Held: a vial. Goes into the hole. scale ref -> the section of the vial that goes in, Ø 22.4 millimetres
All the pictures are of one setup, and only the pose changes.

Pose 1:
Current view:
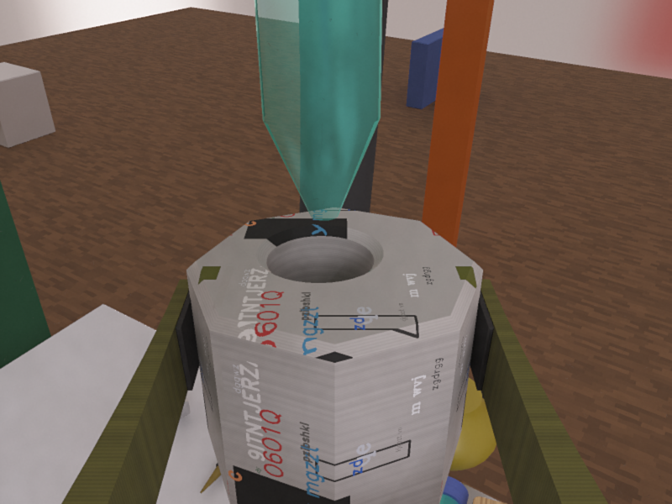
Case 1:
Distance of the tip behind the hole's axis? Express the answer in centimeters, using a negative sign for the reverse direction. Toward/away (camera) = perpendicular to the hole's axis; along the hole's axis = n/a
-0.33
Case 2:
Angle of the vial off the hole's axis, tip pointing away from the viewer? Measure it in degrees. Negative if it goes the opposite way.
-2.3
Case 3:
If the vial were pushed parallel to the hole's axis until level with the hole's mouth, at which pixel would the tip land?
(324, 258)

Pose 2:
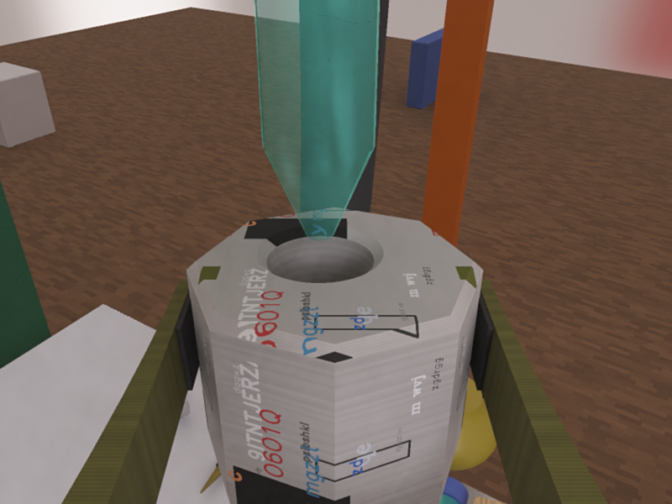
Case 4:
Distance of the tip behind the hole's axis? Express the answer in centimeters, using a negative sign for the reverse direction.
0.00
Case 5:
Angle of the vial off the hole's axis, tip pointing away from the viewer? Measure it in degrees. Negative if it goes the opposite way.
0.0
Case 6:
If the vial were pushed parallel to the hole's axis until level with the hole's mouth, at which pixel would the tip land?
(320, 251)

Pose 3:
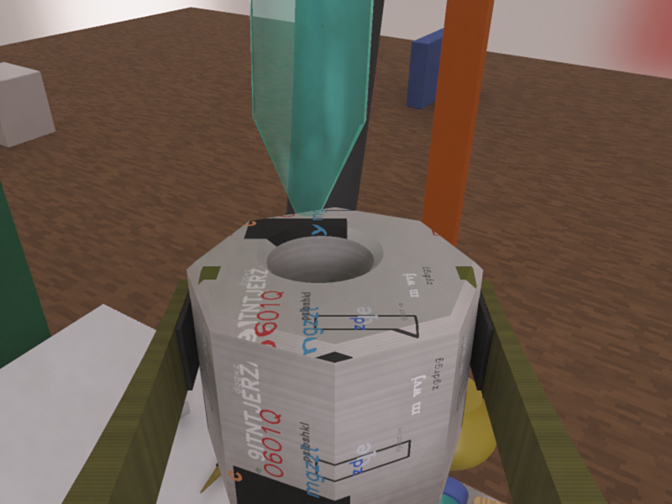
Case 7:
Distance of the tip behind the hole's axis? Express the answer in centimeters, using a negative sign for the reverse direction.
0.14
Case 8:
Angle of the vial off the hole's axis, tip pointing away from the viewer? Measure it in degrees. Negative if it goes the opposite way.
-1.0
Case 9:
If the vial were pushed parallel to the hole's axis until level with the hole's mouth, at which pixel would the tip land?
(308, 248)

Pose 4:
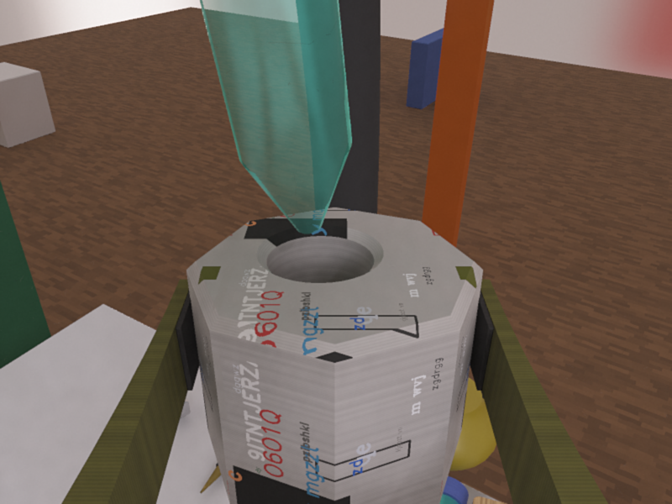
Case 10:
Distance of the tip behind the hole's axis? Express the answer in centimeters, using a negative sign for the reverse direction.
0.29
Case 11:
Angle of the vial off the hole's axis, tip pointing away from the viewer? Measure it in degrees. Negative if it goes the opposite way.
13.8
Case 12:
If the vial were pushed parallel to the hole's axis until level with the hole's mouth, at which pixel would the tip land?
(309, 245)

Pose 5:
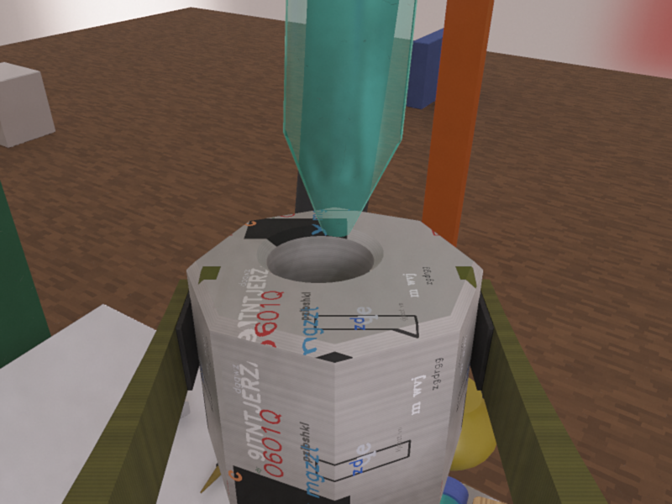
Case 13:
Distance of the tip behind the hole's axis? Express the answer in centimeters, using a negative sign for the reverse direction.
-0.56
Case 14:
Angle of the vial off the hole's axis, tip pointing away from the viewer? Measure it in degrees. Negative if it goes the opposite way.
-1.2
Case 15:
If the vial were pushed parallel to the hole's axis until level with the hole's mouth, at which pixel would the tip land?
(336, 263)

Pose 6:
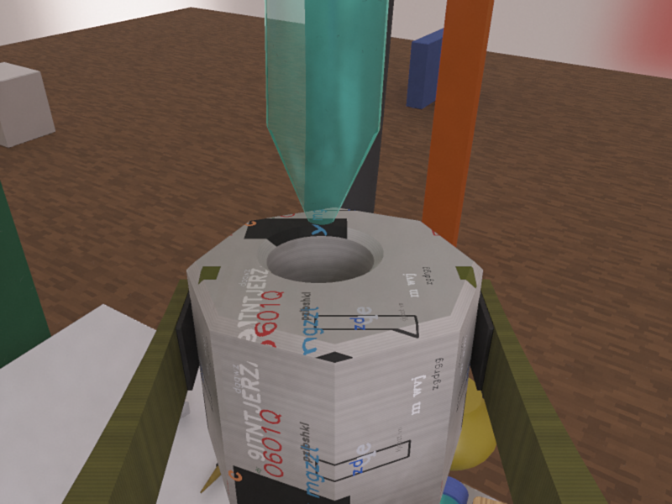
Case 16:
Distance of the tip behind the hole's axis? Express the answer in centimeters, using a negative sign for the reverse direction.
0.05
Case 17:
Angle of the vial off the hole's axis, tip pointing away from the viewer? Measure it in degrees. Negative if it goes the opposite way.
-1.1
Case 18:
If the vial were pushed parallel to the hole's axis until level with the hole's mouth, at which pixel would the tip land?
(321, 250)

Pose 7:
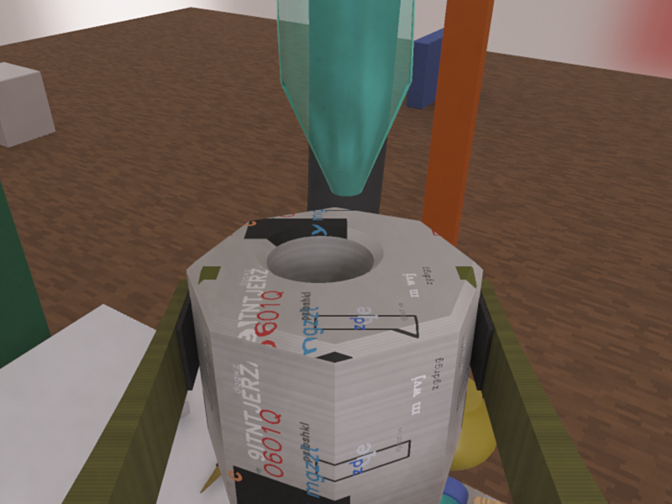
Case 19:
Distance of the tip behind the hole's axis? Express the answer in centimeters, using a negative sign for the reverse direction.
-1.10
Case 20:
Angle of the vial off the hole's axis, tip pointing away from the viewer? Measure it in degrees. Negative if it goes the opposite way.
0.0
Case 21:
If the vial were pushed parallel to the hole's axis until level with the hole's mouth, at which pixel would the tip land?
(345, 276)
